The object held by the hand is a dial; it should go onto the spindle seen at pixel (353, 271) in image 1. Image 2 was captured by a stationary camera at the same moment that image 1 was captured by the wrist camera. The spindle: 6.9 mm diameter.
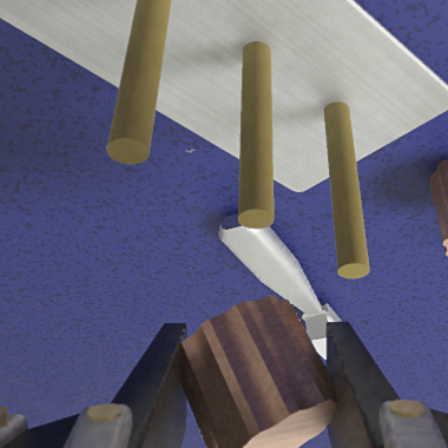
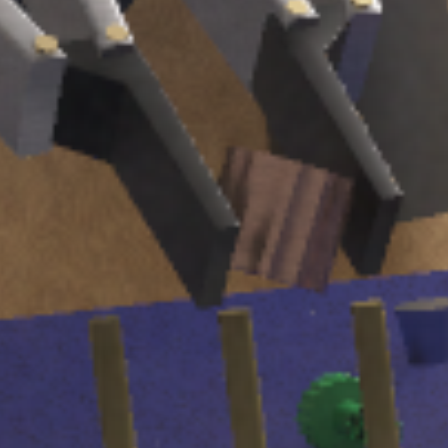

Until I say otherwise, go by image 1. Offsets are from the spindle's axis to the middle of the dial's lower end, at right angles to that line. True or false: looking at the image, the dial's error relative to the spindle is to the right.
False
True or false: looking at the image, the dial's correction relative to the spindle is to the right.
True
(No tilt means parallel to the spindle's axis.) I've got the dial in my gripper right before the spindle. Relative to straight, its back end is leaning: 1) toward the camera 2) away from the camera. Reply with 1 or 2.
2
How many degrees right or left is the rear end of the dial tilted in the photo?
26° right.
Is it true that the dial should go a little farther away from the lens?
No
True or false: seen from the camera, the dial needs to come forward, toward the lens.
True
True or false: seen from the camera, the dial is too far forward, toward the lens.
False
